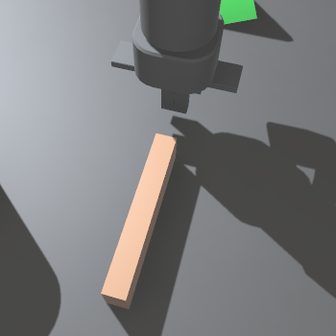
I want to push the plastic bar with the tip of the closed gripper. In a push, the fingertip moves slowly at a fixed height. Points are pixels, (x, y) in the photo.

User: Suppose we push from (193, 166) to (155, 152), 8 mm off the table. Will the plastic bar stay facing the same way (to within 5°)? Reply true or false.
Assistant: false
